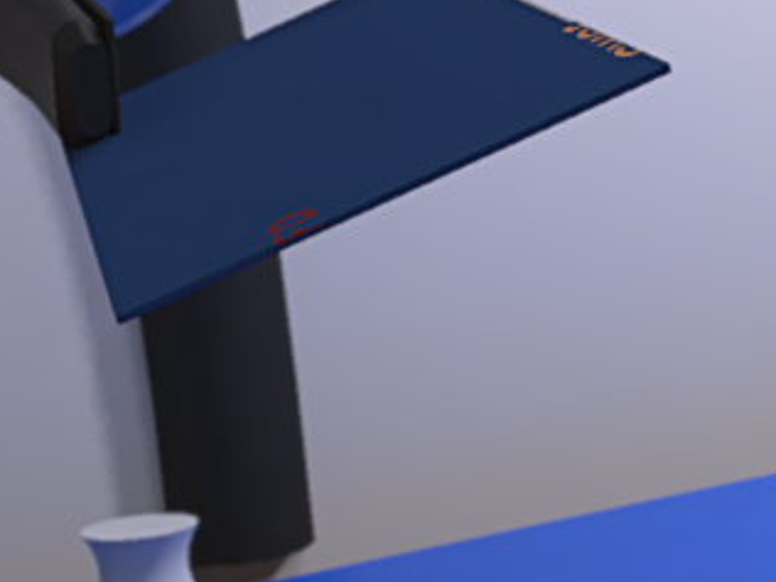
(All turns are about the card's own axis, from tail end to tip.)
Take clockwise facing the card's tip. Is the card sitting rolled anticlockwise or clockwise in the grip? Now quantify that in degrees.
Anticlockwise, 18°

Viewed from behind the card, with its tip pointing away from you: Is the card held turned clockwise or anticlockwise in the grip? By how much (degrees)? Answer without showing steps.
Clockwise, 18°
